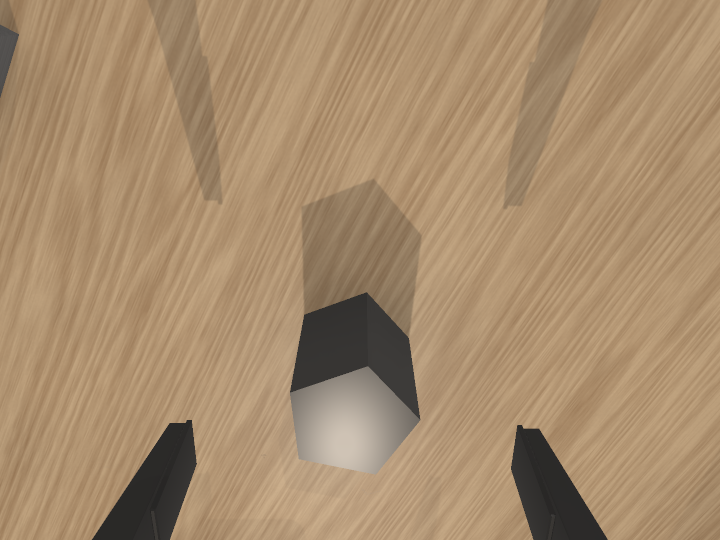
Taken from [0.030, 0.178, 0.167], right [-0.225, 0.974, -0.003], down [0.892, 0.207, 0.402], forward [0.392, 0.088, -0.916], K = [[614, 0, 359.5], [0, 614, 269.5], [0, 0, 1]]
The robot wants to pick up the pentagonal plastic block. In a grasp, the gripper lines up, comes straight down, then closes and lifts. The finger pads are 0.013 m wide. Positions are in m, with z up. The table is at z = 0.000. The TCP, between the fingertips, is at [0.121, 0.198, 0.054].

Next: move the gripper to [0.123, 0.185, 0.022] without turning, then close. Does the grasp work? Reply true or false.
true

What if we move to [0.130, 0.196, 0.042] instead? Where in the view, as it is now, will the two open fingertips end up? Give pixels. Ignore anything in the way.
[194, 437] and [483, 441]

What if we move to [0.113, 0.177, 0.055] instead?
[105, 399] and [437, 405]

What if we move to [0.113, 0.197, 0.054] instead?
[196, 415] and [522, 420]

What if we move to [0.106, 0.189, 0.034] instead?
[187, 336] and [483, 341]

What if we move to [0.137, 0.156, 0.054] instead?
[6, 464] and [320, 469]

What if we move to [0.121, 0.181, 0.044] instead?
[134, 406] and [437, 411]

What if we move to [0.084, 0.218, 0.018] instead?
[322, 258] and [600, 262]
